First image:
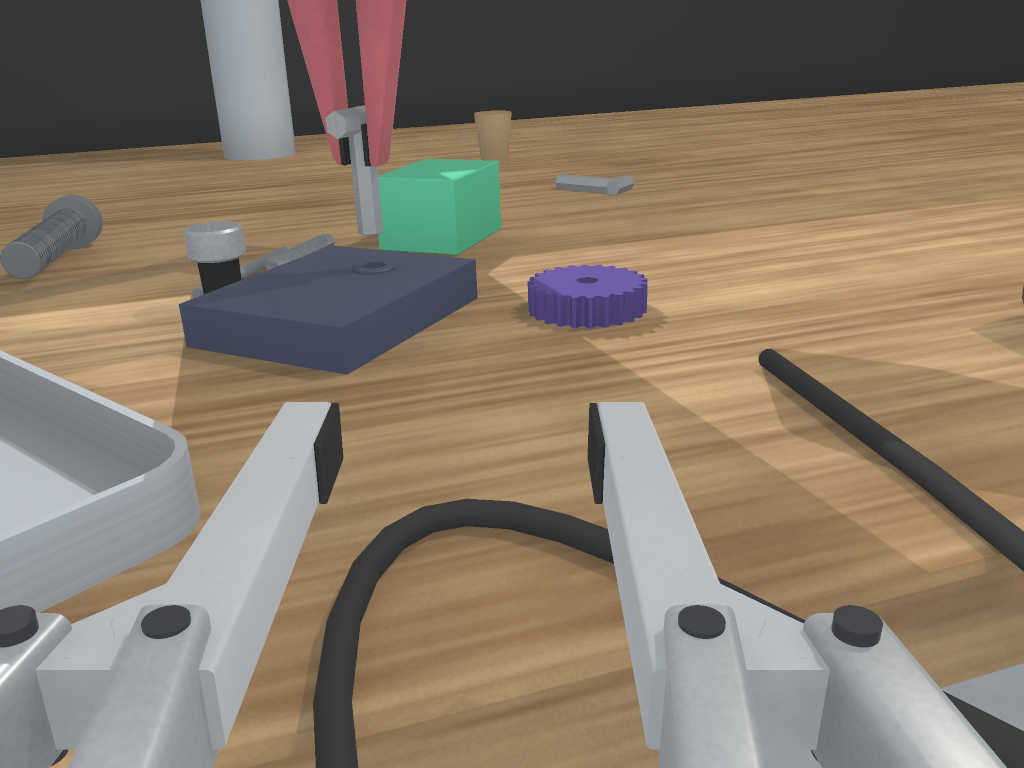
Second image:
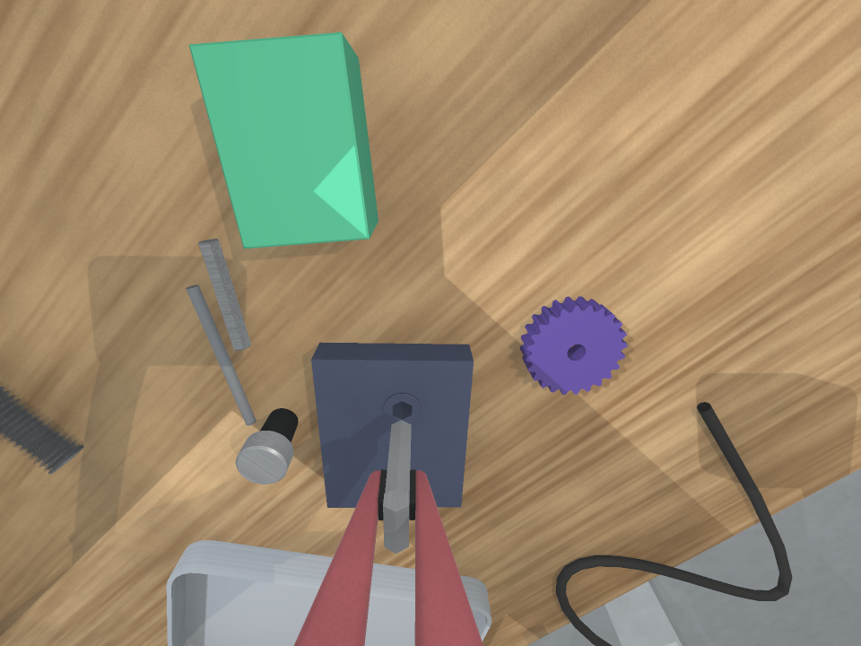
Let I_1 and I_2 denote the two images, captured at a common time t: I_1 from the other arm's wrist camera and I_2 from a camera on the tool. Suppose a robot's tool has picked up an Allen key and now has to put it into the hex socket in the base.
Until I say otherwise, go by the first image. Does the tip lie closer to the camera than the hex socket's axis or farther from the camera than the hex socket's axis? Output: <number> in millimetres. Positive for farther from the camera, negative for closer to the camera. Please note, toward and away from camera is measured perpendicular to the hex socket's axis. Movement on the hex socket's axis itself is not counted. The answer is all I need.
0
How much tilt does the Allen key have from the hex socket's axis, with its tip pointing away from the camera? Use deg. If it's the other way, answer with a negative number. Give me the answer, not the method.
0
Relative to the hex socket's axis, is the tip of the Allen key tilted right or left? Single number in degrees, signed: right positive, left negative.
0
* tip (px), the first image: [370, 233]
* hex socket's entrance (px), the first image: [373, 265]
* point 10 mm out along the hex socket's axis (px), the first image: [370, 238]
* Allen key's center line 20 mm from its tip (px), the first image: [365, 176]
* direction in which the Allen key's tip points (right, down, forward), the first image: [0.03, 0.92, 0.38]
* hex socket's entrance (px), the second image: [402, 410]
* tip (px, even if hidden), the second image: [401, 428]
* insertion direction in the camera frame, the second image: [-0.03, -0.41, 0.91]
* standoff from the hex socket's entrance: 12 mm
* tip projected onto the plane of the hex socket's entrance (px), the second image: [402, 410]
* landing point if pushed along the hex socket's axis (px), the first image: [373, 265]
